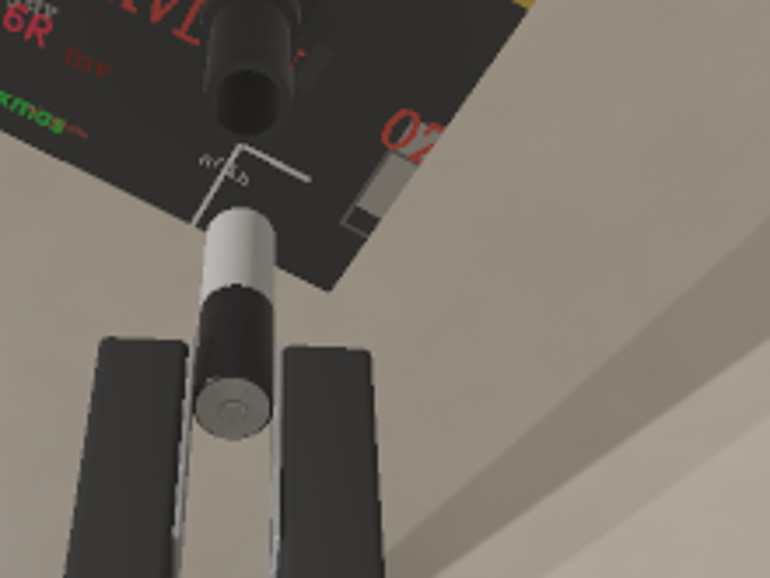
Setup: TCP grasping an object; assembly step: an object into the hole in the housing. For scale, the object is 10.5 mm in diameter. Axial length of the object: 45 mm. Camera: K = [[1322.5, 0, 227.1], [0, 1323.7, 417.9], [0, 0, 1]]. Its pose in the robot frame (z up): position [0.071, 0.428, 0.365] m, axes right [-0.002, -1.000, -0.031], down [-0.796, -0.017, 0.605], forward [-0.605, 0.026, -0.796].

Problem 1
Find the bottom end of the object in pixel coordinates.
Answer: (240, 237)

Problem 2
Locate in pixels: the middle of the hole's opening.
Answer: (247, 103)

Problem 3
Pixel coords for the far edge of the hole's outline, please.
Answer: (245, 135)

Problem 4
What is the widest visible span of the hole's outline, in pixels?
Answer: 69

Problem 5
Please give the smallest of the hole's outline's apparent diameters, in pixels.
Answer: 65

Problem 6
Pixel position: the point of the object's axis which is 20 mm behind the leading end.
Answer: (237, 307)

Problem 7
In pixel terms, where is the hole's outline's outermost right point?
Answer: (281, 105)

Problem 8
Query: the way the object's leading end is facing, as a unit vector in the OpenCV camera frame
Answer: [0.03, -0.60, 0.80]

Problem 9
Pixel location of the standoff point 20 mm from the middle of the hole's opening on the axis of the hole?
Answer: (244, 158)

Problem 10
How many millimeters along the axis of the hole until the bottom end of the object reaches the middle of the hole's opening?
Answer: 24.0 mm

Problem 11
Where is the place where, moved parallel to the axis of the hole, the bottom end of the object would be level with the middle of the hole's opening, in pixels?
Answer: (243, 166)

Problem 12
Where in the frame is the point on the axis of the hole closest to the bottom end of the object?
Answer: (244, 171)

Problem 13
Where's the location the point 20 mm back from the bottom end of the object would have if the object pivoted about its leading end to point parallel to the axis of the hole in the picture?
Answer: (237, 307)

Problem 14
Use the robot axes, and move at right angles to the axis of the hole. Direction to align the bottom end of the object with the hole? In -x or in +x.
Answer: +x

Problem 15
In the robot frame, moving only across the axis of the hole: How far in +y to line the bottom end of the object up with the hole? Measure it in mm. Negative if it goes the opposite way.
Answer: -0.5

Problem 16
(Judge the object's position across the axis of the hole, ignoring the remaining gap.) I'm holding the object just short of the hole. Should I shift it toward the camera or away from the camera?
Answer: I should shift it toward the camera.

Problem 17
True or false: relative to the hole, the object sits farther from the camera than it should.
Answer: True

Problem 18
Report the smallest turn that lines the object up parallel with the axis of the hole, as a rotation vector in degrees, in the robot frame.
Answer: [0, 0, 0]

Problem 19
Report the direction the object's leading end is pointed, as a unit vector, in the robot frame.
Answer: [0.00, 0.00, -1.00]
